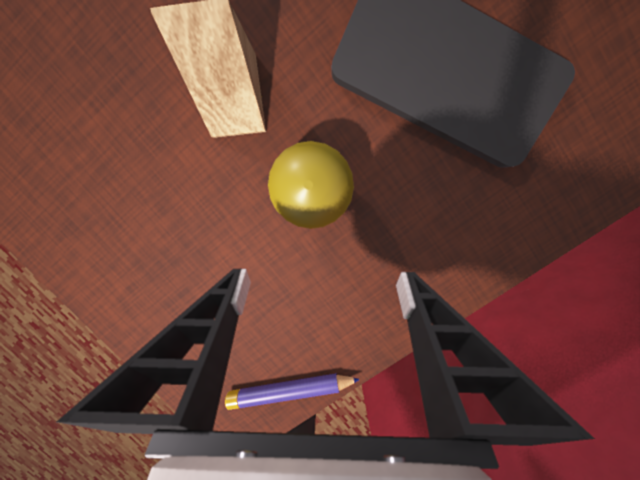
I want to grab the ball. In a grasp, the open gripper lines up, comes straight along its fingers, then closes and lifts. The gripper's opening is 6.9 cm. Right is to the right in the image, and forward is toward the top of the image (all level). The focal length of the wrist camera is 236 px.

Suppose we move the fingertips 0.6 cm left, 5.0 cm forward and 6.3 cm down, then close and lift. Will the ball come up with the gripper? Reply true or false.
true

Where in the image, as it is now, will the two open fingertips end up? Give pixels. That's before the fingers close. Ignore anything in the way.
(265, 175) and (366, 176)

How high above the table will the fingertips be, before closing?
2.2 cm
